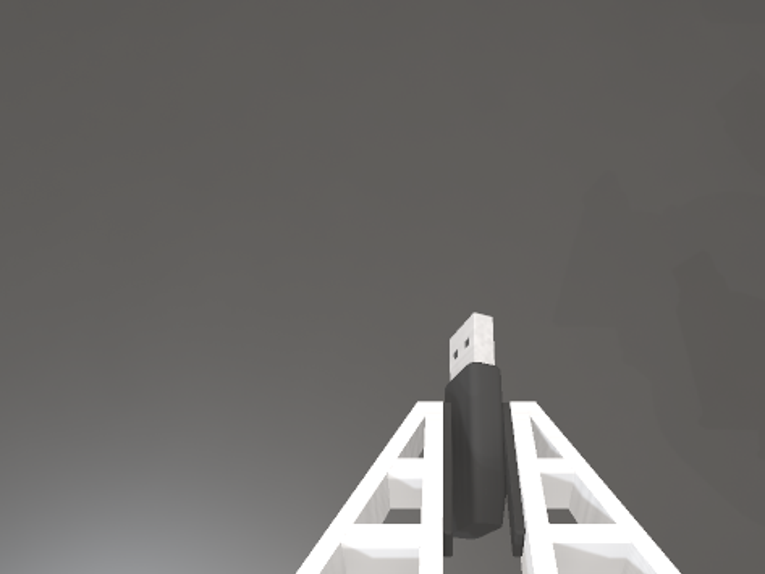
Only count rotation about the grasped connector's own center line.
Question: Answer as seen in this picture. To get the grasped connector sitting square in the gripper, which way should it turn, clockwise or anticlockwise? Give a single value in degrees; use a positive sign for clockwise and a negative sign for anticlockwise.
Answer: -24

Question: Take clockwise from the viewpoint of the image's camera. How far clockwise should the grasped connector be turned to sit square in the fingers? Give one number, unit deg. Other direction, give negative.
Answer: -24
